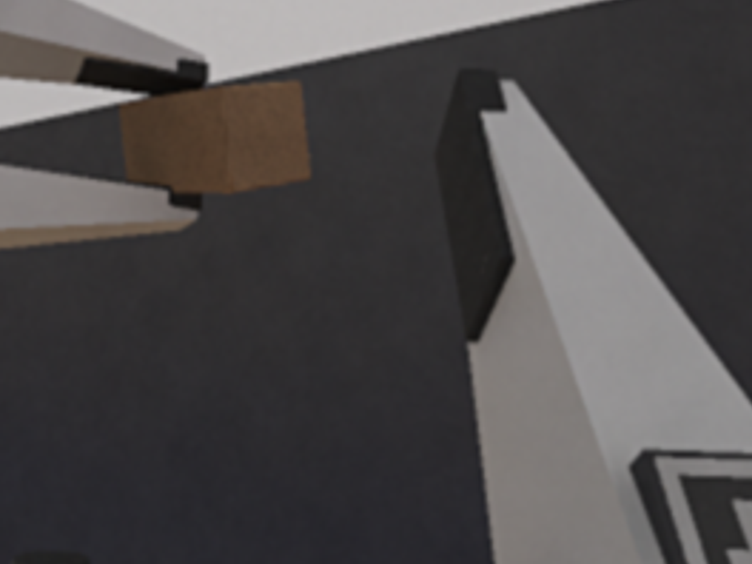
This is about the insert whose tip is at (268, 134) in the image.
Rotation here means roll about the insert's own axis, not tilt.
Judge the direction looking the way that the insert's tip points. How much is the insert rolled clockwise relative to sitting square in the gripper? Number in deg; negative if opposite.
18
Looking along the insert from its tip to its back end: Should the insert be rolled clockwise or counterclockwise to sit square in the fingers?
clockwise
